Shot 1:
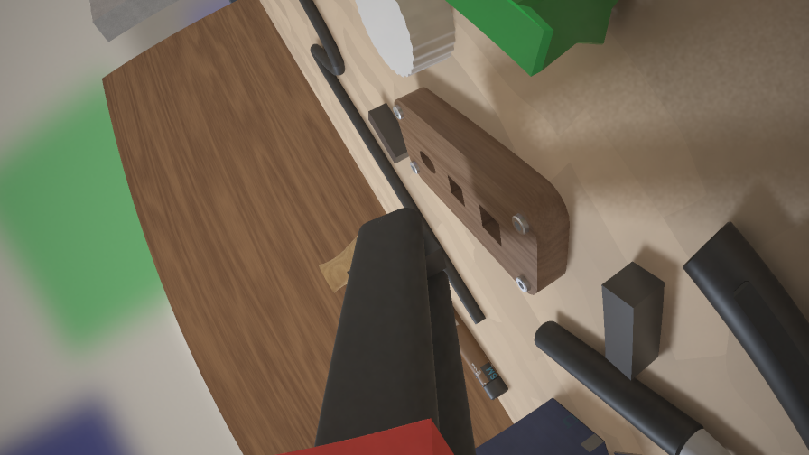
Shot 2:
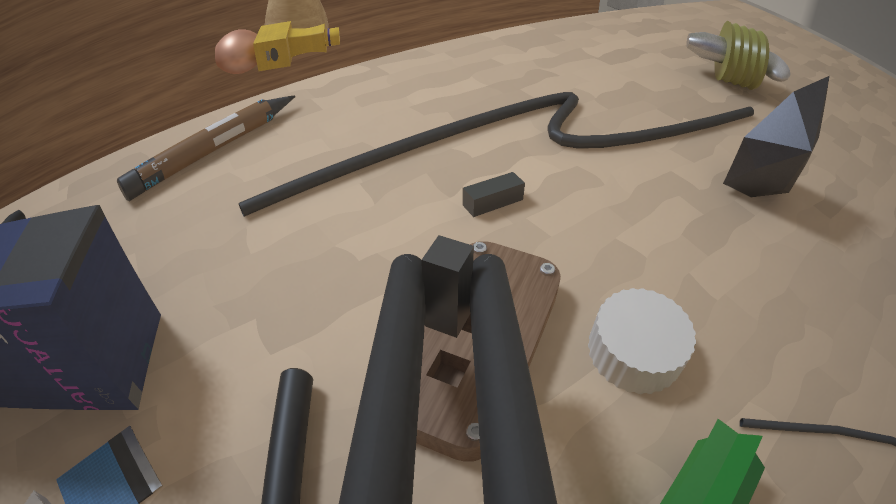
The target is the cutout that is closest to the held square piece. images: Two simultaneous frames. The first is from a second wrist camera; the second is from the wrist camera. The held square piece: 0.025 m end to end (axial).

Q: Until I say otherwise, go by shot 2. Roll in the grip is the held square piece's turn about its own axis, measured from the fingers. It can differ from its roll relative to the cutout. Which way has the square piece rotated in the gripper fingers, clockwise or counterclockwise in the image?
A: Clockwise
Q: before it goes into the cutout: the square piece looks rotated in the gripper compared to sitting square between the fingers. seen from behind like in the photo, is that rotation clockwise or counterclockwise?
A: clockwise
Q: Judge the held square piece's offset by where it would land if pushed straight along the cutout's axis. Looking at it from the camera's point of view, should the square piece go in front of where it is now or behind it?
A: front
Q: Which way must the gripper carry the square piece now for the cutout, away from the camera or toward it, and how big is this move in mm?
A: Toward the camera, 5 mm.
